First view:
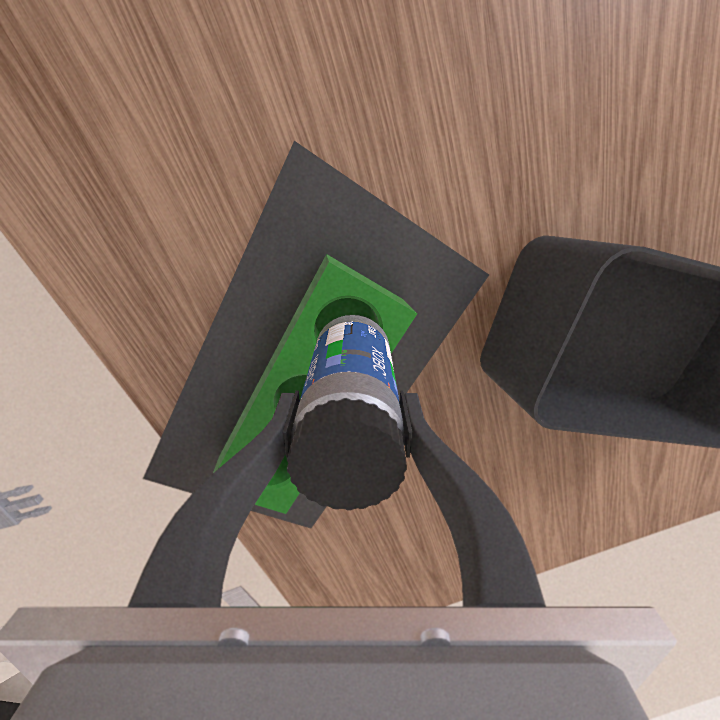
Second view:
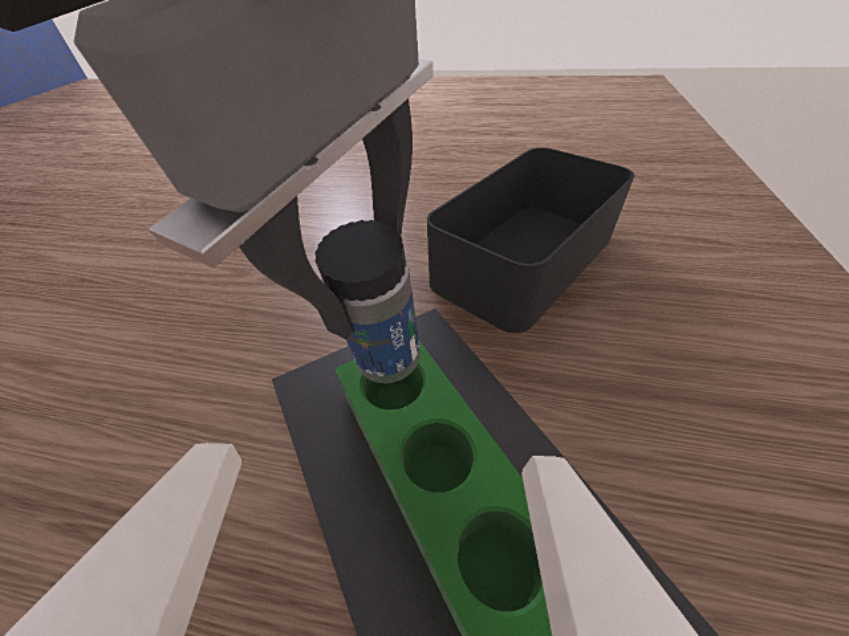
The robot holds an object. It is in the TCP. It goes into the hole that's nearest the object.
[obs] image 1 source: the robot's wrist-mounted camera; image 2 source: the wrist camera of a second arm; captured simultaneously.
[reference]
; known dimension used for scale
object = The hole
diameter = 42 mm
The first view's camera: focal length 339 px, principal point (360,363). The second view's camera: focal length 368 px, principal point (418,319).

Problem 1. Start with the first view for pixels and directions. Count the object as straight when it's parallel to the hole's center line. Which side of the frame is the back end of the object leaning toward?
Left
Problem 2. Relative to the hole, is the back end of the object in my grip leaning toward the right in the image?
No
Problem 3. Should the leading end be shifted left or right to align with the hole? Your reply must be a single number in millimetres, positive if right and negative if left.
-0.2
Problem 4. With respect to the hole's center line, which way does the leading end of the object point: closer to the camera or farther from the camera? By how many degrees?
1° closer
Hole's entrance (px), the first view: (347,331)
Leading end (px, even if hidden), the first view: (352,348)
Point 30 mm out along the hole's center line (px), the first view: (352,349)
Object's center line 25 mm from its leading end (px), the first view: (351,369)
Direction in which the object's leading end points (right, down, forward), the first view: [0.00, -0.46, 0.89]
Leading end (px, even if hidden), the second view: (388,355)
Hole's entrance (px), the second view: (392,381)
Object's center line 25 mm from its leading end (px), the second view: (382,333)
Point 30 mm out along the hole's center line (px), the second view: (387,354)
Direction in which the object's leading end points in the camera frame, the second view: [0.07, 0.58, 0.81]
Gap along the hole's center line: 28.4 mm
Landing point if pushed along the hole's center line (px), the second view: (392,381)
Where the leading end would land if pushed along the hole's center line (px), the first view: (347,331)
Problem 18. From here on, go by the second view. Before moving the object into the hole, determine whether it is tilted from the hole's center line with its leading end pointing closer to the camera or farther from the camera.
Farther
